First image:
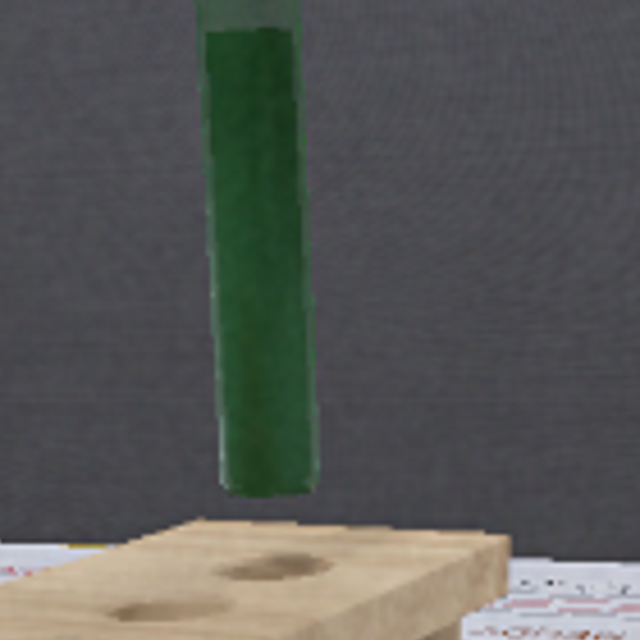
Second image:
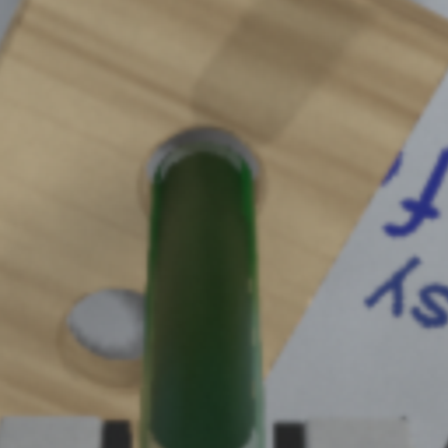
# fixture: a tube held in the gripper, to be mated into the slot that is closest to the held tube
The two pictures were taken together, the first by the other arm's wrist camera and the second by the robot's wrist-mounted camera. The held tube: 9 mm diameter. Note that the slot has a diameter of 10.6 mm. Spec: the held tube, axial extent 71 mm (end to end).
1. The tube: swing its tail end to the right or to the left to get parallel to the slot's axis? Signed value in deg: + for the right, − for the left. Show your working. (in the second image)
Tip at (203, 185)
30 mm back along its center line: (202, 354)
If it were straight, that would be at (201, 357)
The difference has a component of 1.1 px to the right
At about 13.28 px/mm, that's 1.1 / 13.28 = 0.1 mm
Its tail end leans asin(0.1 / 30) = 0° that way
Answer: 0
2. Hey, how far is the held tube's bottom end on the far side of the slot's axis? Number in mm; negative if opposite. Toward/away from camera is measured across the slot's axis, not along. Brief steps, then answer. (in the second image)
The second image: tip at (203, 185), slot at (202, 186)
The first image: tip at (271, 490), slot at (271, 567)
Let g be the gap along the axis, d the offset away from the second image's camera, and s the offset to the right in the second image
s ≈ 0.1 mm
In the second image it looks -0.1 mm out along the axis: 0.42 g + 0.91 d = -0.1
In the first image it looks 7.0 mm out along the axis: 0.98 g - 0.19 d - 0.02 s = 7.0
Solving: g = 6.5 mm, d = -3.1 mm
Answer: -3.1
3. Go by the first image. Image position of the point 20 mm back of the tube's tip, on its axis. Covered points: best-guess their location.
(260, 266)
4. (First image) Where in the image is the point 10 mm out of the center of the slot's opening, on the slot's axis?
(265, 458)
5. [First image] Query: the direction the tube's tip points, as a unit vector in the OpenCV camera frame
[0.04, 0.96, 0.28]
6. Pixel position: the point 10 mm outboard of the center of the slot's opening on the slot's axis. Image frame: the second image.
(201, 237)
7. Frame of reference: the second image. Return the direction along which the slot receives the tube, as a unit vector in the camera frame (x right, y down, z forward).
[0.05, -0.59, 0.81]
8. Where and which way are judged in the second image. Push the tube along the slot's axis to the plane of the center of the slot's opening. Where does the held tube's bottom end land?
(203, 153)
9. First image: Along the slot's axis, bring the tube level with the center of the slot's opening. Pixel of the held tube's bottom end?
(274, 561)
